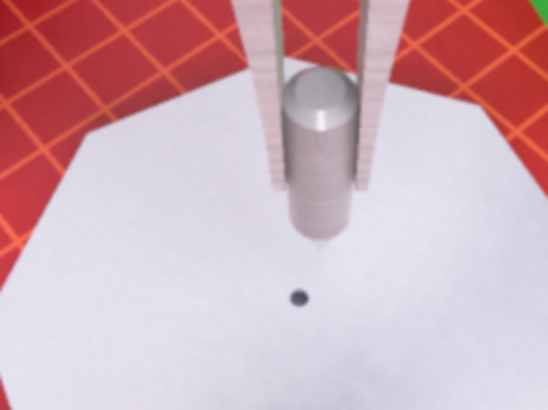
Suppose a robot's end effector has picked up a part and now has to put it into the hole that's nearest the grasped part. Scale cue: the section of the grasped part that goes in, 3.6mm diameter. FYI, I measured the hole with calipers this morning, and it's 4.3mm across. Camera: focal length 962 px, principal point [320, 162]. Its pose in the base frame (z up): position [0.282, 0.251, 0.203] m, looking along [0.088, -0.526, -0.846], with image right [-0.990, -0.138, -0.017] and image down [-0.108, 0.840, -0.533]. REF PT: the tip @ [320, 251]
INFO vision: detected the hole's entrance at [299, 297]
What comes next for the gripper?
Shift the part 4.8 mm to the left and 4.3 mm away from the viewer. Then slide it straight in.
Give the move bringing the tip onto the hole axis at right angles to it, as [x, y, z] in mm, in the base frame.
[5.6, -3.3, 0.0]
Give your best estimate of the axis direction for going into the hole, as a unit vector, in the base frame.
[0.00, 0.00, -1.00]
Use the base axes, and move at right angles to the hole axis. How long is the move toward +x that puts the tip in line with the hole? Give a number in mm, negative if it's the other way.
5.6
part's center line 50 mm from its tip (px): [320, 101]
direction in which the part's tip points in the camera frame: [0.00, 0.51, 0.86]
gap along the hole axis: 29.8 mm
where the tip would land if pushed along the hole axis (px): [322, 314]
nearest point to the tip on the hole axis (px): [293, 232]
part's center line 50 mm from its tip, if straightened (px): [314, 92]
